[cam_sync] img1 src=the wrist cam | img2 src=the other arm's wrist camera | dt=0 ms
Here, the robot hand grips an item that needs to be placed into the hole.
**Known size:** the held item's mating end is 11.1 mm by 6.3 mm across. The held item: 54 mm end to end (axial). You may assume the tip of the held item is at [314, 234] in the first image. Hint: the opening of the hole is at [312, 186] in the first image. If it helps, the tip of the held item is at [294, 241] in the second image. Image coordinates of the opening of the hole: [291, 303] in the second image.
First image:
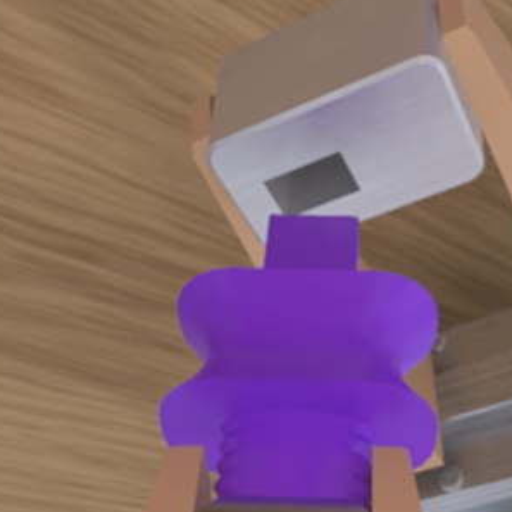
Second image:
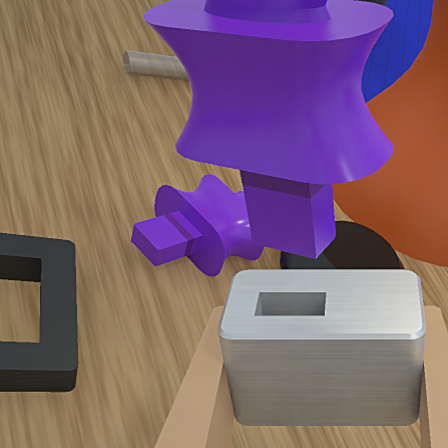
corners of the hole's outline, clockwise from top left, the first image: [262, 182], [339, 151], [361, 190], [286, 218]

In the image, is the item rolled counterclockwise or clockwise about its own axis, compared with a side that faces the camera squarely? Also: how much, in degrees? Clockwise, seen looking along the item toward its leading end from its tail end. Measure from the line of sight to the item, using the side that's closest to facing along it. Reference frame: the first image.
5° counterclockwise
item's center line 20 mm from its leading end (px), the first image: [304, 353]

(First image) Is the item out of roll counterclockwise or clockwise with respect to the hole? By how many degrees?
25° clockwise
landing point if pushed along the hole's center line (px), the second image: [299, 300]
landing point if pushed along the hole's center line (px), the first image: [318, 177]

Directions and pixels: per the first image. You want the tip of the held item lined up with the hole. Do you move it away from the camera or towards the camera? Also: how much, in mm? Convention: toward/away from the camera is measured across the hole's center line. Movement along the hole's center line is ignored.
1.5 mm away

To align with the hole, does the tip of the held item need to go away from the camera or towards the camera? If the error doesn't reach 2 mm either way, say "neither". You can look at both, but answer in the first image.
neither
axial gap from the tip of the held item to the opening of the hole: 11.1 mm
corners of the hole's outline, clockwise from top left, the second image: [259, 292], [326, 292], [324, 315], [254, 315]
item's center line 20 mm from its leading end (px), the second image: [278, 110]
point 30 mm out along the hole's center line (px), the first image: [301, 351]

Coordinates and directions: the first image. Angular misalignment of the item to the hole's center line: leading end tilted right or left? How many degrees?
1° right

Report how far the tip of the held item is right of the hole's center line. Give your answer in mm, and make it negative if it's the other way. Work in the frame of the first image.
+0.7

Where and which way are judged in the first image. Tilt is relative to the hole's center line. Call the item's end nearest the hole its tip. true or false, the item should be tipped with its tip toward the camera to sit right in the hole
false

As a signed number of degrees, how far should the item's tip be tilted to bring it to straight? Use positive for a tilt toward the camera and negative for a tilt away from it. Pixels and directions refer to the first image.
-2°
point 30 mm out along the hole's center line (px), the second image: [273, 120]

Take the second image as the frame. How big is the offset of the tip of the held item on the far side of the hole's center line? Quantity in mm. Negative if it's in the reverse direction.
+0.7

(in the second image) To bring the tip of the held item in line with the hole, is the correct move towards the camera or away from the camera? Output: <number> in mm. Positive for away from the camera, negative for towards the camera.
-0.7

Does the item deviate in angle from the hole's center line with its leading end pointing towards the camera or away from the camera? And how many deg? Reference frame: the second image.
1° away

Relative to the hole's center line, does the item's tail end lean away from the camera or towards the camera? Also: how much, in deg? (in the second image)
1° towards
